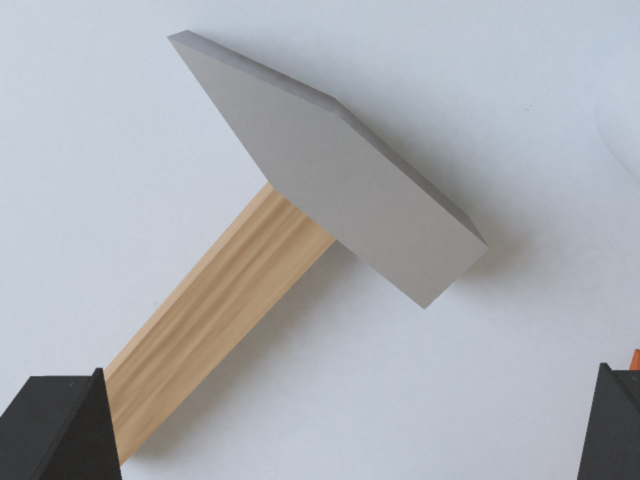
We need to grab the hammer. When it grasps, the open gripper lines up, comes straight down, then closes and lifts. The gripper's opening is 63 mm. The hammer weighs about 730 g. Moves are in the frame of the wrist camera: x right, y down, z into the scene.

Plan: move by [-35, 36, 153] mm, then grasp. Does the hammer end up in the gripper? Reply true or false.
false

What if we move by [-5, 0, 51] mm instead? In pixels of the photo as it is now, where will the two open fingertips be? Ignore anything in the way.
[168, 359] and [458, 356]

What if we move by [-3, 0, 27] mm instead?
[152, 384] and [504, 381]

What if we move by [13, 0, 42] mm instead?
[246, 367] and [557, 364]
